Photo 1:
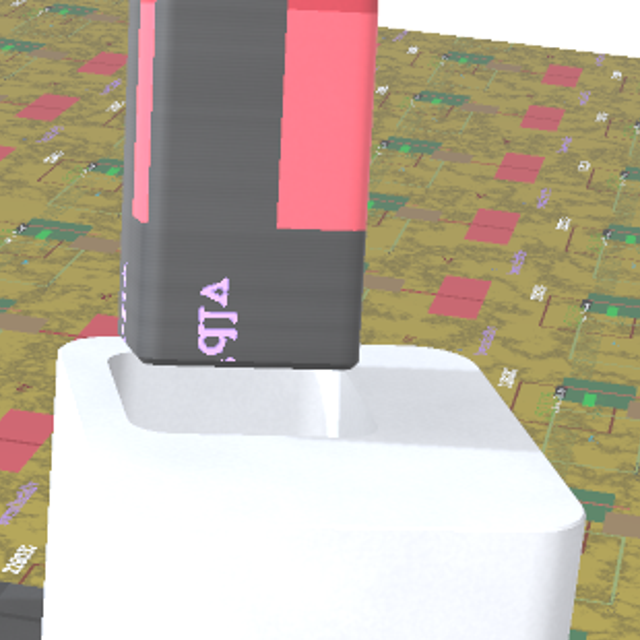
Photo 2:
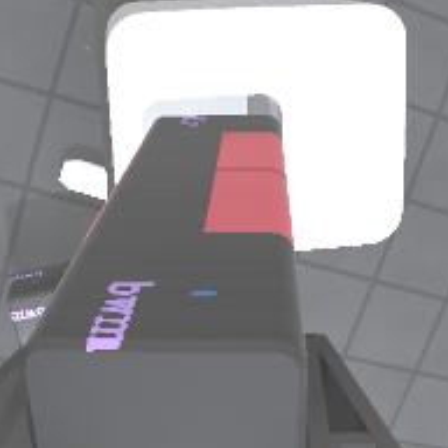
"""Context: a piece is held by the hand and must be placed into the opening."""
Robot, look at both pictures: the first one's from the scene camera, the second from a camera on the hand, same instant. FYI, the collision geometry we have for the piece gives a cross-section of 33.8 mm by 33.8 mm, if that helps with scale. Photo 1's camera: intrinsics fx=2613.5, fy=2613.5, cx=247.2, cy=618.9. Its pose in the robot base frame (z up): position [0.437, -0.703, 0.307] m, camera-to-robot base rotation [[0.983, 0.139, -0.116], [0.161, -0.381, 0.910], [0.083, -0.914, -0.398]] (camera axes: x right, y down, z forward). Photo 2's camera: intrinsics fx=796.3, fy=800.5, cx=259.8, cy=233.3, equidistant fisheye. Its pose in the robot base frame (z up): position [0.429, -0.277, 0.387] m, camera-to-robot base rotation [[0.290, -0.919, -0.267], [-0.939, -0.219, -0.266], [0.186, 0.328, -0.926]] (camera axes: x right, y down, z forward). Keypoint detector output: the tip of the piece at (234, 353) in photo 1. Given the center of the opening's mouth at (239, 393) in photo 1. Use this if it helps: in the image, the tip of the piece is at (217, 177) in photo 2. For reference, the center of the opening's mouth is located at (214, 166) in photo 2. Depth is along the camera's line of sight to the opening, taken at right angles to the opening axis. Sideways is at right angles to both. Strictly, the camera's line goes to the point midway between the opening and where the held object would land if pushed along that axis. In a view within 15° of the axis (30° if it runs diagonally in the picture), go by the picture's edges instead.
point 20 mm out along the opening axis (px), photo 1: (250, 269)
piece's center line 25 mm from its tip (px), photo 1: (242, 190)
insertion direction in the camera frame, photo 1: [-0.08, 0.91, 0.40]
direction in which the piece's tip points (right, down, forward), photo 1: [-0.05, 0.97, 0.22]
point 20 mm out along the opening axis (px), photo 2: (224, 186)
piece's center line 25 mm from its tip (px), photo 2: (211, 206)
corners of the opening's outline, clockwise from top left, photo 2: (139, 101), (281, 92), (283, 227), (148, 238)
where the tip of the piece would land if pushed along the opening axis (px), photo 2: (214, 171)
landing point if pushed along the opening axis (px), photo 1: (231, 392)
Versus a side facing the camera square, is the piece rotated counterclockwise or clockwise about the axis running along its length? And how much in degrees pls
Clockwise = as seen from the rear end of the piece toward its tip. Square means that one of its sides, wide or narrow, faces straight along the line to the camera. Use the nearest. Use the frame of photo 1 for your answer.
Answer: 9° counterclockwise
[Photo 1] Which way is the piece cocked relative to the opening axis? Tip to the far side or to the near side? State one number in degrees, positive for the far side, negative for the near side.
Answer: -10
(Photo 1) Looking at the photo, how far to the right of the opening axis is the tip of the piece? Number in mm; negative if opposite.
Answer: -1.2
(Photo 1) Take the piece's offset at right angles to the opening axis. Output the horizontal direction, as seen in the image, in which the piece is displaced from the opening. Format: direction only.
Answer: left
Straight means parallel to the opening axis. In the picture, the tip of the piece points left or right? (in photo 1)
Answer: right
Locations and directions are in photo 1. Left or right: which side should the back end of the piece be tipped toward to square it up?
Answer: Right
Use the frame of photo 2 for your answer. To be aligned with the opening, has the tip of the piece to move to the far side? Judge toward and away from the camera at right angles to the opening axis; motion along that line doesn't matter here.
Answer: no
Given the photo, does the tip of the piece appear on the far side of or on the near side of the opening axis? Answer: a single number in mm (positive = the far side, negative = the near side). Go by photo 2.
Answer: 1.1
